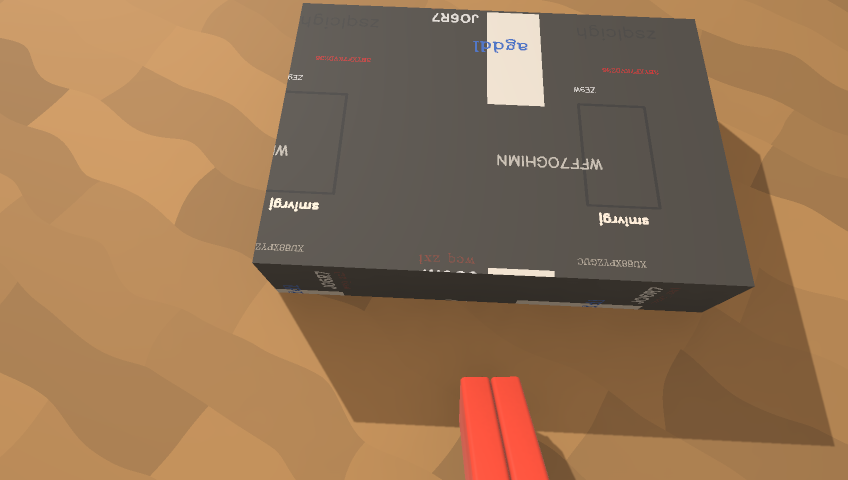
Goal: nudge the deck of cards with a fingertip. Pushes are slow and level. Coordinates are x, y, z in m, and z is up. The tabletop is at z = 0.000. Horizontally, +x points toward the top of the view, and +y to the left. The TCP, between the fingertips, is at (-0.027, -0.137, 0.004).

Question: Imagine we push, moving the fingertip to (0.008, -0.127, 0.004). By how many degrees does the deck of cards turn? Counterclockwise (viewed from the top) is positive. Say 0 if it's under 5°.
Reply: -11
